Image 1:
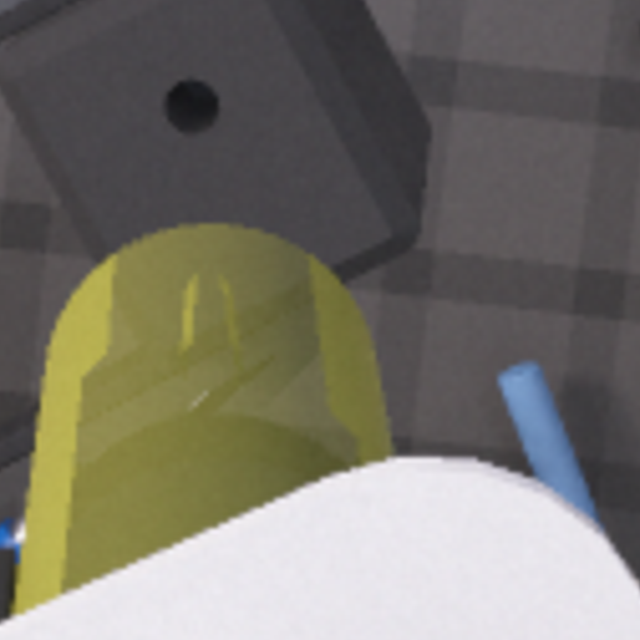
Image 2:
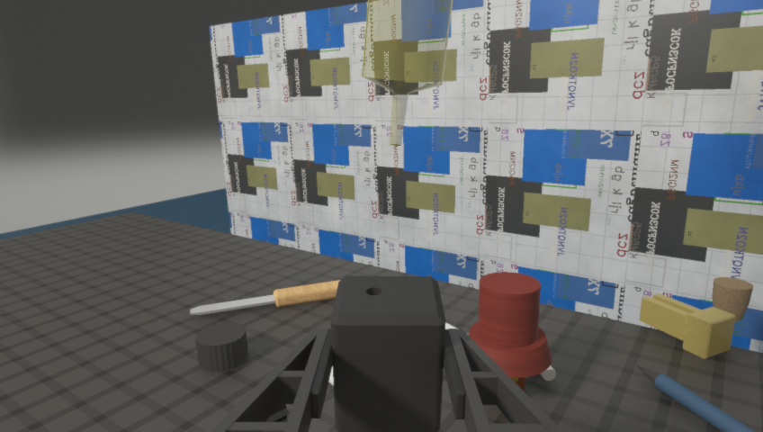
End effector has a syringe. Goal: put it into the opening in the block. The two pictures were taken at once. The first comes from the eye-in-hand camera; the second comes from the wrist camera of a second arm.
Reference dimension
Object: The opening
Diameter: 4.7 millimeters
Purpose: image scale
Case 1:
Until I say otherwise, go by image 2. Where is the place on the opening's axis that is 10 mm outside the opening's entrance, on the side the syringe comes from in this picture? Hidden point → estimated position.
[373, 260]
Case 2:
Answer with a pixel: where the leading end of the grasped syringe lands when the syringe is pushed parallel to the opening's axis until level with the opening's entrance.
[394, 285]
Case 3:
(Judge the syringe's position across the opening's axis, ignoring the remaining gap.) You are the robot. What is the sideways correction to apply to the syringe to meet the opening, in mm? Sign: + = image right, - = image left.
-6 mm
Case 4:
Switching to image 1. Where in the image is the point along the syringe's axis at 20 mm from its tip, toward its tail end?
[212, 404]
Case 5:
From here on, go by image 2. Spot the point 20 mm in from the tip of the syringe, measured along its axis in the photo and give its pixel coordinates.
[403, 66]
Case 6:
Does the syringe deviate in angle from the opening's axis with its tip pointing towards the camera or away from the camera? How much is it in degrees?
4° towards
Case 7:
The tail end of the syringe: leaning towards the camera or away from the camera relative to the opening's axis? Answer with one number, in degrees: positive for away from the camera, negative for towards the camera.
4
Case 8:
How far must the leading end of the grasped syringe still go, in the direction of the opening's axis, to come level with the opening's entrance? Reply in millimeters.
42 mm
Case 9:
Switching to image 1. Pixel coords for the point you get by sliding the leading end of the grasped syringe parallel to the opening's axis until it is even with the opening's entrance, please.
[261, 150]
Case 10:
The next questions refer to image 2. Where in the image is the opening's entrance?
[373, 291]
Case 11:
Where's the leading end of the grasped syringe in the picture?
[395, 144]
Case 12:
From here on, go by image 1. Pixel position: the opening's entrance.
[191, 107]
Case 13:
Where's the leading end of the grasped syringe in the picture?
[209, 295]
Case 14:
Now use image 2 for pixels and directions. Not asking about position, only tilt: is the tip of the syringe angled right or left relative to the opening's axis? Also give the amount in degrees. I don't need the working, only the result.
6° left
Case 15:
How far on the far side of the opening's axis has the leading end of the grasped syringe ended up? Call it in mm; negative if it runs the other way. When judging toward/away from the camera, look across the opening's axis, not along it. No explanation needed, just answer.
3
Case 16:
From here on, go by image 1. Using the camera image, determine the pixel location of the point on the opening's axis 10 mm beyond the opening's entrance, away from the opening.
[177, 134]
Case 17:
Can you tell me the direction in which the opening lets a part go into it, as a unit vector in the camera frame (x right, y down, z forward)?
[0.08, -0.15, 0.99]
